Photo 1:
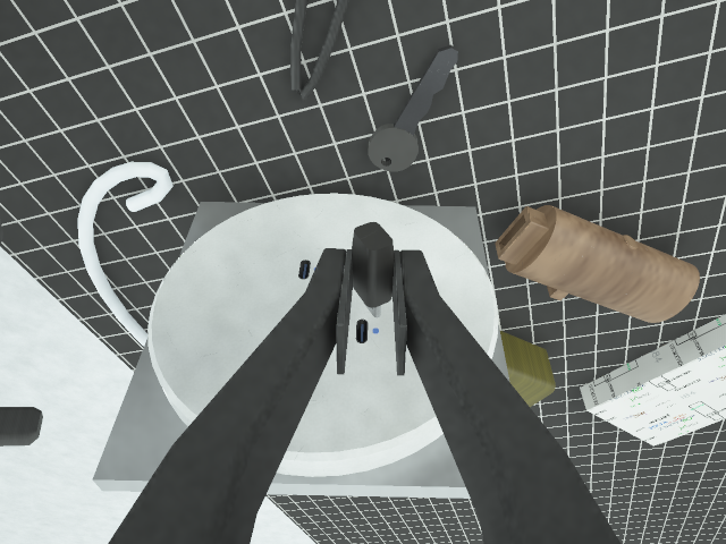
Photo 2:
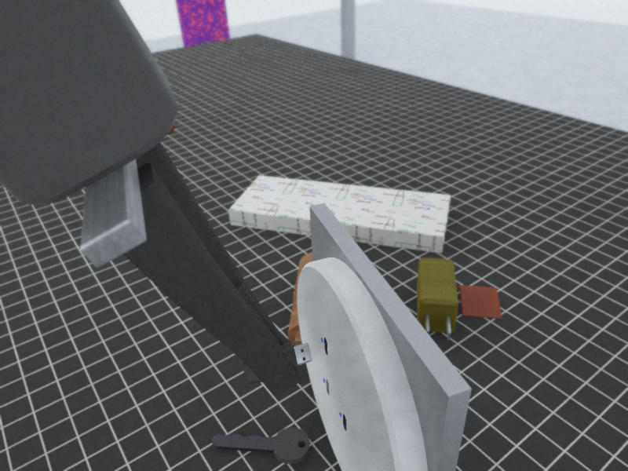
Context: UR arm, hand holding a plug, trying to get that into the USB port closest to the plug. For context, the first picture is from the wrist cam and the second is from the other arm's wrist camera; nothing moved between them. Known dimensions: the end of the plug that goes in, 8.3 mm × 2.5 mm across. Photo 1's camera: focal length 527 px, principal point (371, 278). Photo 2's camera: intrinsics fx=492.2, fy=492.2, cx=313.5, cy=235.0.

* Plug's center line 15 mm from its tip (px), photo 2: (276, 361)
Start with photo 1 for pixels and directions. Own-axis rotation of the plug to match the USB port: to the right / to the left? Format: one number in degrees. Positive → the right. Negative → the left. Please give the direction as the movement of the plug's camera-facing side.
-31
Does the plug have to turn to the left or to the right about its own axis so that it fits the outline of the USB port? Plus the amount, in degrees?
Left, 31°
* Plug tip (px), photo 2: (309, 351)
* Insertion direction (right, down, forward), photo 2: [0.94, -0.22, 0.26]
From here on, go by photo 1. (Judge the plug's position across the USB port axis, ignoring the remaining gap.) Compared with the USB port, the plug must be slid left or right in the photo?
Left
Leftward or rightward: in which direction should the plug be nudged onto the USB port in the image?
Leftward
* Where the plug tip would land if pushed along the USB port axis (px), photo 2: (323, 347)
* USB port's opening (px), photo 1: (362, 331)
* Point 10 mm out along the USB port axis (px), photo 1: (361, 309)
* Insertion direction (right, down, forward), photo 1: [-0.01, 0.69, 0.72]
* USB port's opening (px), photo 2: (325, 346)
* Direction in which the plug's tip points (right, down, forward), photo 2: [0.94, -0.22, 0.26]
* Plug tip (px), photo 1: (371, 308)
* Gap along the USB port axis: 6.5 mm
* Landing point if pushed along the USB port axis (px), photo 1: (371, 322)
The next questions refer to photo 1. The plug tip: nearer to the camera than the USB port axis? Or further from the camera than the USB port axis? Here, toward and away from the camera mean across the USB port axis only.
Further
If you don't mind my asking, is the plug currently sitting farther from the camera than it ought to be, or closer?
farther
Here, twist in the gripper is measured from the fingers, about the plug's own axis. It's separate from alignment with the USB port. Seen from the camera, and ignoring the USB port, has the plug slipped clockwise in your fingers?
No
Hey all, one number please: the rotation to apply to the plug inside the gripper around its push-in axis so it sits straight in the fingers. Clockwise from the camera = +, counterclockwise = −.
31°
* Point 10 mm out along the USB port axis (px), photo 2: (303, 352)
